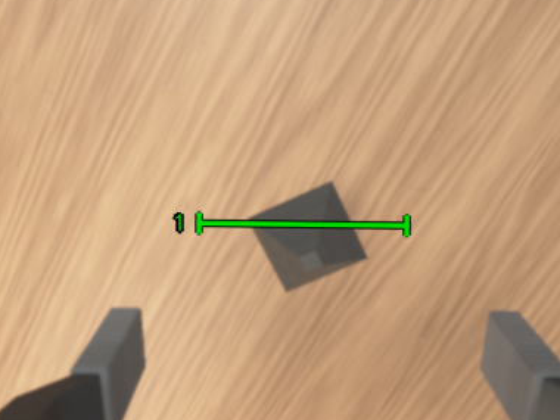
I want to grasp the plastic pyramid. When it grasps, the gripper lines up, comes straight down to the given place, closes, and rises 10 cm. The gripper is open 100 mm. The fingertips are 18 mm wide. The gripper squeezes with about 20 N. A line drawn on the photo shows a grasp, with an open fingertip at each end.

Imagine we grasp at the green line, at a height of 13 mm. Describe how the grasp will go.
It slips out of the fingers as they lift.
